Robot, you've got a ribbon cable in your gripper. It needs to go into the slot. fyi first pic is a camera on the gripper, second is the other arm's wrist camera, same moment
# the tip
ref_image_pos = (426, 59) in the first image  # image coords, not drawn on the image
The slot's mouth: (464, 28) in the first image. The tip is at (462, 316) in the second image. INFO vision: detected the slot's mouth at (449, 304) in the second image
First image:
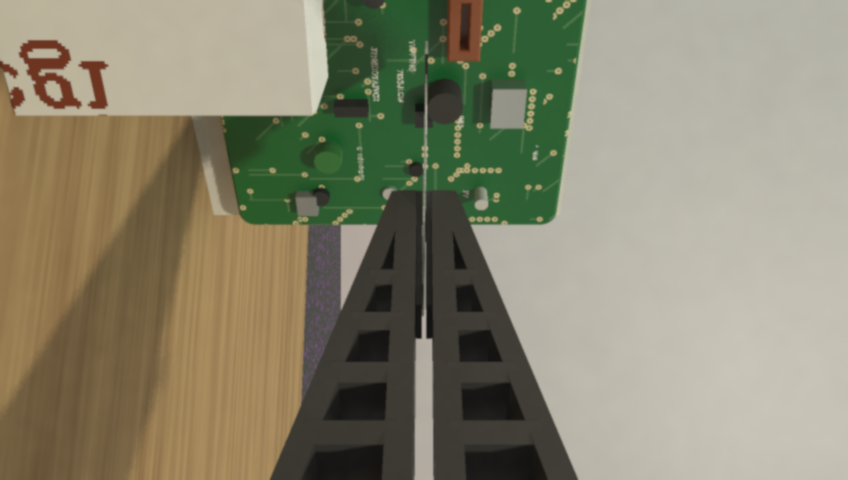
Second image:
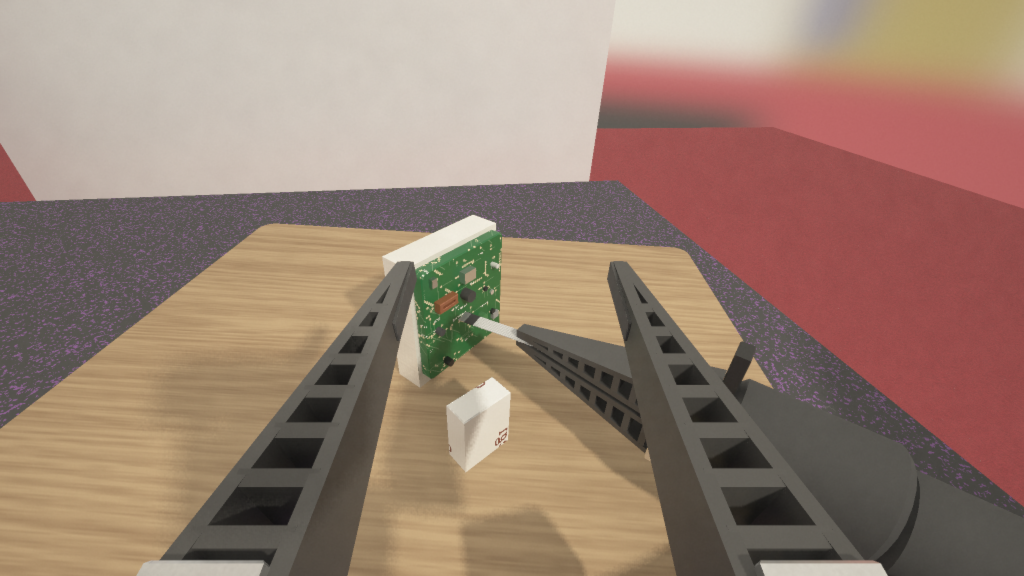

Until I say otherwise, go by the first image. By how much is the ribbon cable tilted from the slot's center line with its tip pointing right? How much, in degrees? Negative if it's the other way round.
1
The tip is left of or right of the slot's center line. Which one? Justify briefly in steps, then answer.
Tip at (426, 59), slot at (464, 28)
Gap along the axis ≈ 6.3 mm
Pushed straight in, it lands at (426, 44)
Its miss has a component of 38.8 px left
Scale that way ≈ 4.89 px/mm
Offset = 38.8 / 4.89 = 7.9 mm
=> left
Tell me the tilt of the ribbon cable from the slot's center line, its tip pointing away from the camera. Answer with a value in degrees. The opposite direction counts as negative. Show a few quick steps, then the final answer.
If it were straight, the ribbon cable would be seen about 28° from end-on
It's seen about 39° from end-on
Its back end leans 39 - 28 = 11° away from the camera, so its tip points towards the camera
=> -11
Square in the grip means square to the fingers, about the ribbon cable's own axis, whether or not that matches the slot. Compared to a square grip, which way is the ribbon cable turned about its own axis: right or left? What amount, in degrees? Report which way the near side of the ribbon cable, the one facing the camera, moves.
0°
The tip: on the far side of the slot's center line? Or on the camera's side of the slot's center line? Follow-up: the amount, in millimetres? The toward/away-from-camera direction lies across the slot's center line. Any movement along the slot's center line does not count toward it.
far side, 3.1 mm
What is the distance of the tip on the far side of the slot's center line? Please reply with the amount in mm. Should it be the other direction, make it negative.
3.1
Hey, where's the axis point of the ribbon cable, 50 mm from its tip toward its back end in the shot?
(423, 260)
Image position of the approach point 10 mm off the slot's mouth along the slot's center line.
(466, 51)
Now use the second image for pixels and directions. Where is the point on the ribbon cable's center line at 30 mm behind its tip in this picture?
(507, 331)
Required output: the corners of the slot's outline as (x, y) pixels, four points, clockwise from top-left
(443, 307), (455, 299), (455, 301), (443, 309)
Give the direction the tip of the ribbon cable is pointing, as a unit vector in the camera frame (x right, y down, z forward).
[-0.90, -0.28, 0.33]
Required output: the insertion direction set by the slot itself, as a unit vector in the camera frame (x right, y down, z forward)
[-0.80, -0.36, 0.48]
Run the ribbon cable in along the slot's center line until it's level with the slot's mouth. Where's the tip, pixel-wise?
(454, 311)
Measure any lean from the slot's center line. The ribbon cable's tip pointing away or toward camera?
toward
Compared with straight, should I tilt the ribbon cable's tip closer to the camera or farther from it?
Farther from the camera.
